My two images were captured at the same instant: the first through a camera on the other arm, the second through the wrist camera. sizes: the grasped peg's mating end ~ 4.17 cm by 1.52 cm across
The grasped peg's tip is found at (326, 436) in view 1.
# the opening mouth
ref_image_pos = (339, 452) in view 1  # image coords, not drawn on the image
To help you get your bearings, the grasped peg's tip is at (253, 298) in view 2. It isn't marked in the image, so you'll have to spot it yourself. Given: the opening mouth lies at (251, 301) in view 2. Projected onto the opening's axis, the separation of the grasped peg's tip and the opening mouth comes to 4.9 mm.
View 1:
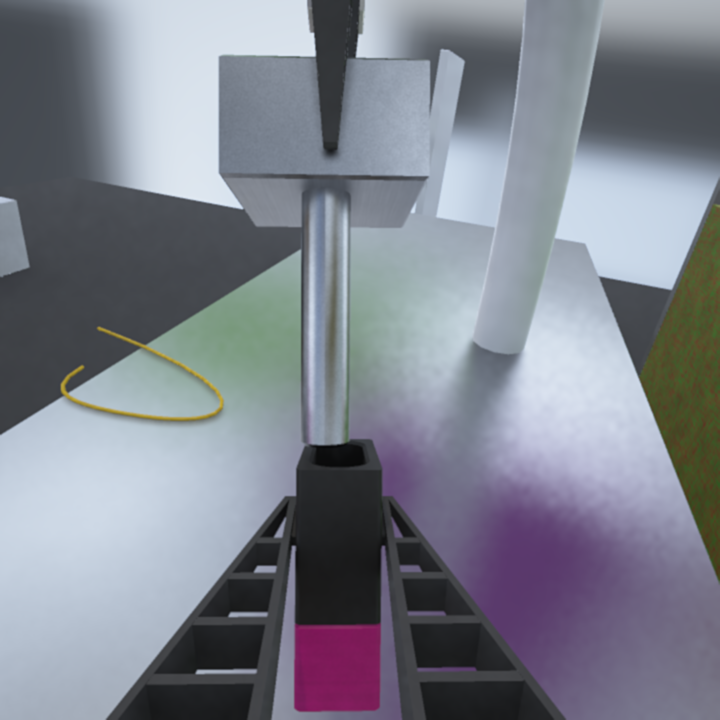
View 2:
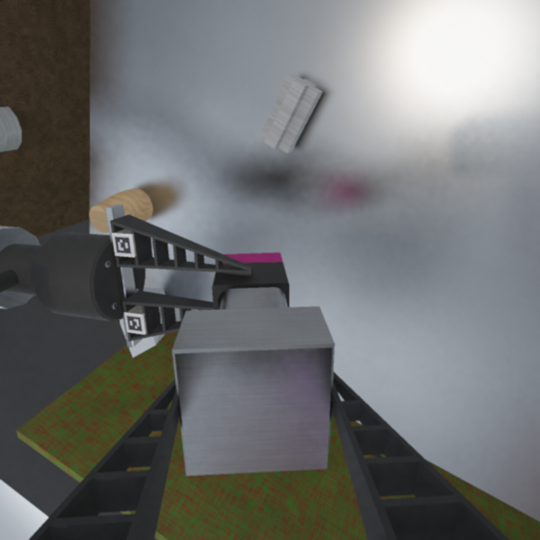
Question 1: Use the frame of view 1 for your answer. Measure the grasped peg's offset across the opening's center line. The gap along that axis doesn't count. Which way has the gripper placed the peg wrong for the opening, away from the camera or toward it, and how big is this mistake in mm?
Away from the camera, 1.6 mm.
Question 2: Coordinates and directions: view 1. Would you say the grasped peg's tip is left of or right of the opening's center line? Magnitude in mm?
Left, 4.5 mm
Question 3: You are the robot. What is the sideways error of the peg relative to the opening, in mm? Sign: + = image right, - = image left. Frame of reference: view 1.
-4.5 mm
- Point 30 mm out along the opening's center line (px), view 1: (340, 362)
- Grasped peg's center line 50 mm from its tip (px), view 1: (326, 287)
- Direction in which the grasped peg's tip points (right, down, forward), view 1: [0.00, 1.00, 0.01]
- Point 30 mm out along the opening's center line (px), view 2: (251, 322)
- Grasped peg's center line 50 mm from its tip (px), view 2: (254, 335)
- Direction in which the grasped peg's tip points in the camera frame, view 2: [-0.04, -0.32, 0.95]
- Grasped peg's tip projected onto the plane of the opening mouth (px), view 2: (253, 295)
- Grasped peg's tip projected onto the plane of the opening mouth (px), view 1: (326, 451)
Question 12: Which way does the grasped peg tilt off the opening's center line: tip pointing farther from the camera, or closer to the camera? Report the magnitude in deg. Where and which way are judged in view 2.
0 degrees
